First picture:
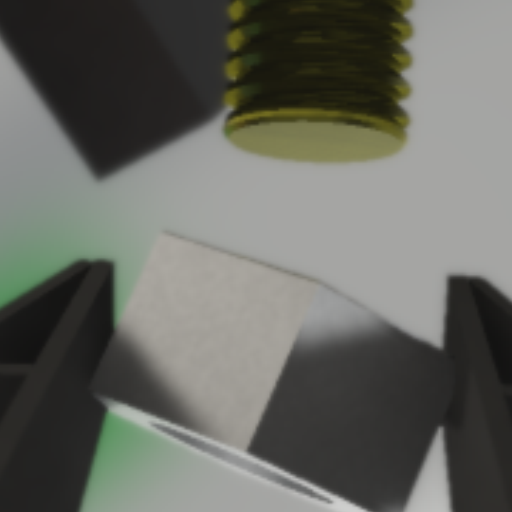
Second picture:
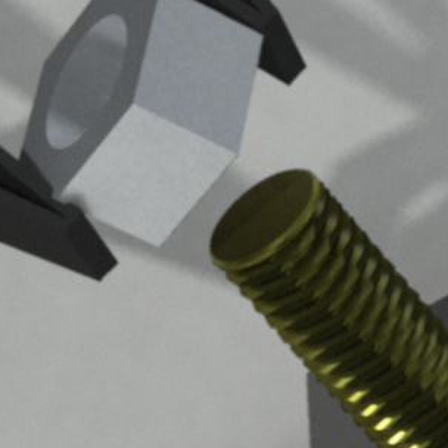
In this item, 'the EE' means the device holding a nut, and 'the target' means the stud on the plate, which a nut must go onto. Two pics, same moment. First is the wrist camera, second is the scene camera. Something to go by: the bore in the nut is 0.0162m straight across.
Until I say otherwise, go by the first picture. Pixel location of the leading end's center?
[308, 309]
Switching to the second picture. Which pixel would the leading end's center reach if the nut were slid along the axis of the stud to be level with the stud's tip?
[260, 214]
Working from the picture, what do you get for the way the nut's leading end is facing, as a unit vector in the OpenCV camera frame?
[0.86, 0.39, 0.32]
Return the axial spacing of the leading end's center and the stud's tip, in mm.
13.9 mm
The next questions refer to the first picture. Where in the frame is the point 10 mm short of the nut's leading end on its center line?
[259, 421]
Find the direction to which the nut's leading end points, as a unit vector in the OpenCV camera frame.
[0.39, -0.90, 0.18]
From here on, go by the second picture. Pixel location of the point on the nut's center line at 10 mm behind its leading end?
[113, 94]
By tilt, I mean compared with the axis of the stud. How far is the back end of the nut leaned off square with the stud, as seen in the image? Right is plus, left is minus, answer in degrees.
-21°
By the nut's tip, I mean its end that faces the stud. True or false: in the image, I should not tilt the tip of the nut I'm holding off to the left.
False
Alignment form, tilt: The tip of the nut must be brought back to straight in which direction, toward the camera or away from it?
The tip must be brought back 3° toward the camera.
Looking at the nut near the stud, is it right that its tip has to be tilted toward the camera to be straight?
Yes
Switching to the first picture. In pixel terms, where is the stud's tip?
[315, 143]
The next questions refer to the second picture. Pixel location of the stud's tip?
[260, 214]
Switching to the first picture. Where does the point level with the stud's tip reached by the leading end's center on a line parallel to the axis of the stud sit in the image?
[315, 143]
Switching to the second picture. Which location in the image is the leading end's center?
[187, 130]
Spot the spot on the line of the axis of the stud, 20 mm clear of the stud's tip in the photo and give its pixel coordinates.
[154, 92]
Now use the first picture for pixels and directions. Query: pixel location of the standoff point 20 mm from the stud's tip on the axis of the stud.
[305, 384]
